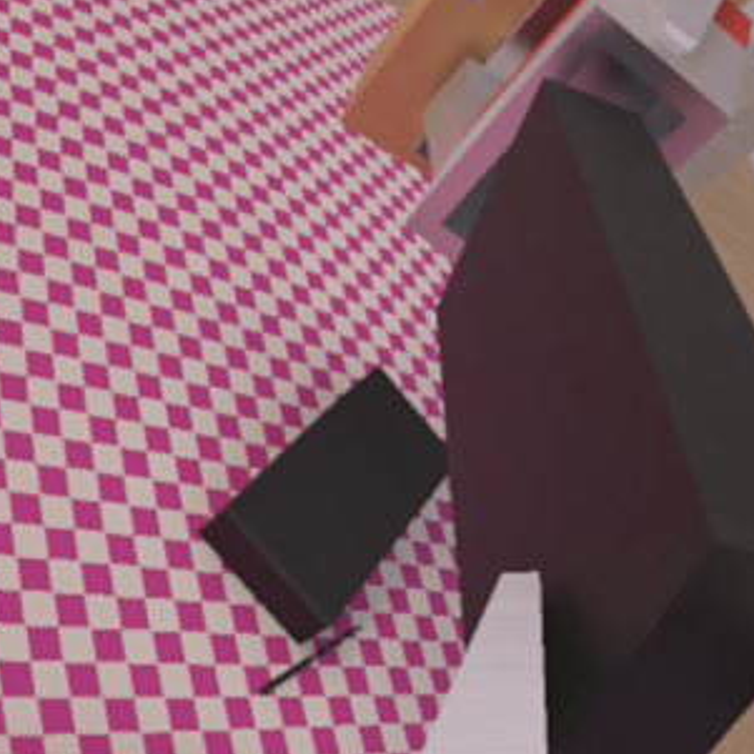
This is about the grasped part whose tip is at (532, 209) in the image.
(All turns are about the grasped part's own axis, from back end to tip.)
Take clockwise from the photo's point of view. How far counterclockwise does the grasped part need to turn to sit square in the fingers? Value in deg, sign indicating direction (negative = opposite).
24
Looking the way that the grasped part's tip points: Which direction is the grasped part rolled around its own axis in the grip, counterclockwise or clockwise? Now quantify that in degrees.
24° clockwise
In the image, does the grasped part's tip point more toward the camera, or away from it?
Away
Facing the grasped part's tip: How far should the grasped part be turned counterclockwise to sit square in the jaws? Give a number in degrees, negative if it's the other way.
-24
